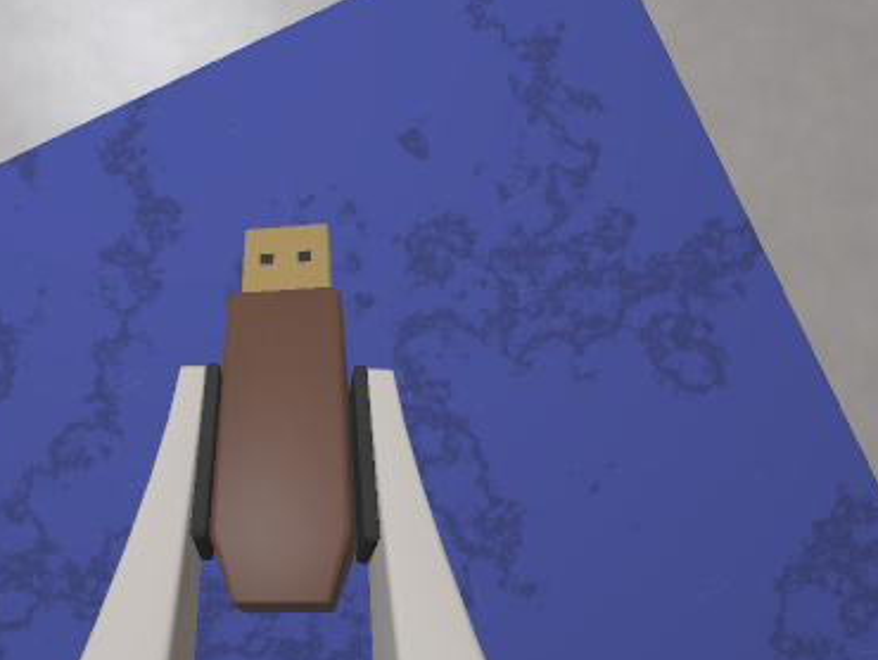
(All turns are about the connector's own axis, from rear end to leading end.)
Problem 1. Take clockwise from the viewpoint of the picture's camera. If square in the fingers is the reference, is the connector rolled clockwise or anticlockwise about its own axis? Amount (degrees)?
8.3° anticlockwise
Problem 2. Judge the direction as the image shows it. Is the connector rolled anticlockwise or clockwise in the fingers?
anticlockwise
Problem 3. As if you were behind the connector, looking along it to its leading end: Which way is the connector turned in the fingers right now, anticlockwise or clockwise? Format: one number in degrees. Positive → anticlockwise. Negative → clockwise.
8.3
